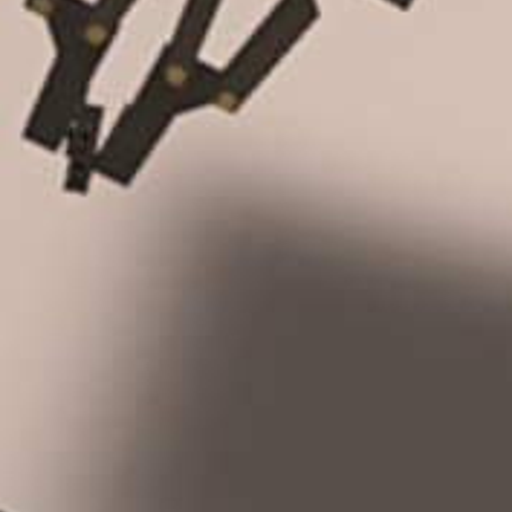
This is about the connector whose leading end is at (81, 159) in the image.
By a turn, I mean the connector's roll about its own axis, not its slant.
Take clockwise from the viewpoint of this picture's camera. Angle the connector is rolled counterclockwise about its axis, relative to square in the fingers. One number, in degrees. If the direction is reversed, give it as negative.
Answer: +17
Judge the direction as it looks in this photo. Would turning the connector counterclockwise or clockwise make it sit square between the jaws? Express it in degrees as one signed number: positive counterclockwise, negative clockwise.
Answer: -17
